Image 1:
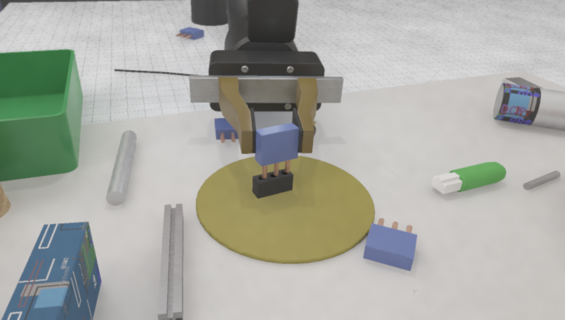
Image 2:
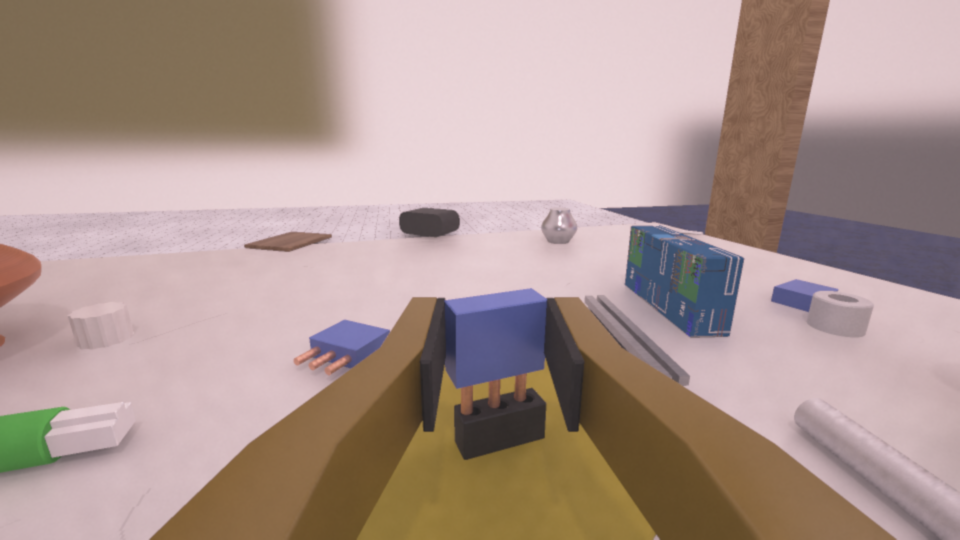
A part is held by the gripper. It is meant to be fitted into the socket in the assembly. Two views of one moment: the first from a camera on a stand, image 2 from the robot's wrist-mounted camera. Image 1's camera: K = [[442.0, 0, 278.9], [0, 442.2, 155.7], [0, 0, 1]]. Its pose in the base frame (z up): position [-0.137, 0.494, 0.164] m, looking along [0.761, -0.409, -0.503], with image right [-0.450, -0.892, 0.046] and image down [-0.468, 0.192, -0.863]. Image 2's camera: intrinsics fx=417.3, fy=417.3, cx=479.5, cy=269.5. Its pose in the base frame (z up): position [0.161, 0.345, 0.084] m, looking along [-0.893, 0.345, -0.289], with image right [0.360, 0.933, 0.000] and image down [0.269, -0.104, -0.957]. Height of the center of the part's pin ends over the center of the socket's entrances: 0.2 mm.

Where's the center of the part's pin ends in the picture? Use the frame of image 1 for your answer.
(276, 174)

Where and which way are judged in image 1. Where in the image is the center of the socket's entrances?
(273, 175)

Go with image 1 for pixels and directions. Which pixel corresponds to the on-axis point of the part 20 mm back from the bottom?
(276, 145)

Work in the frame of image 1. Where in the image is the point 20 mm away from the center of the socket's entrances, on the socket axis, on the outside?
(274, 147)

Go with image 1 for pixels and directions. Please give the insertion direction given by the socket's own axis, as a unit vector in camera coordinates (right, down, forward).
[-0.05, 0.86, 0.50]

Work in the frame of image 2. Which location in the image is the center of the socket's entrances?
(500, 403)

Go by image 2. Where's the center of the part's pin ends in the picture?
(493, 404)

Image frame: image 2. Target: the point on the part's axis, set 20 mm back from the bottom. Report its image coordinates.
(495, 339)

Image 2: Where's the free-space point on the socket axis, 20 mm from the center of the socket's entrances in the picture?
(501, 338)

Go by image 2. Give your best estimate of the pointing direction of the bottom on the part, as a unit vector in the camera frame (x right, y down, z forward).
[-0.02, 0.95, 0.32]

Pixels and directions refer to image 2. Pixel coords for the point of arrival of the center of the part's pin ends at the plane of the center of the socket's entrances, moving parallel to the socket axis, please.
(493, 405)

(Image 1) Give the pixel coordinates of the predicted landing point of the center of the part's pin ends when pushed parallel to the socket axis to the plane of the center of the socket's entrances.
(276, 174)

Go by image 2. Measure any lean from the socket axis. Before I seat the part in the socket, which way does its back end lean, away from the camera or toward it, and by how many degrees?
Toward the camera, by 2.0 degrees.

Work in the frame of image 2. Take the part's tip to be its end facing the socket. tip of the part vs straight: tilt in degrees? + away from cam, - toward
+2.0°

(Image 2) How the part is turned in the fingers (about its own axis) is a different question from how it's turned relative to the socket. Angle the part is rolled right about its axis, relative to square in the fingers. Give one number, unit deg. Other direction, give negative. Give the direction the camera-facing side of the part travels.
22.1

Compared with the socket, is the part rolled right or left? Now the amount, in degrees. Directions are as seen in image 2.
1.0° right

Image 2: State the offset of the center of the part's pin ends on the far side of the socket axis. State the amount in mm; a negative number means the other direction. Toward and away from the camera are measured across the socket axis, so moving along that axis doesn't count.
-0.7

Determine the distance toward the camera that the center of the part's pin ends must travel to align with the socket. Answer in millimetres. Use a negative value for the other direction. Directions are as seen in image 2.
-0.7

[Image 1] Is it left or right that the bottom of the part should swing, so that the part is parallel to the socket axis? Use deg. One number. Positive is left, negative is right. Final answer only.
1.1

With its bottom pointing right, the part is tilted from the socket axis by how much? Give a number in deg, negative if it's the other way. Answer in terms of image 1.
1.1
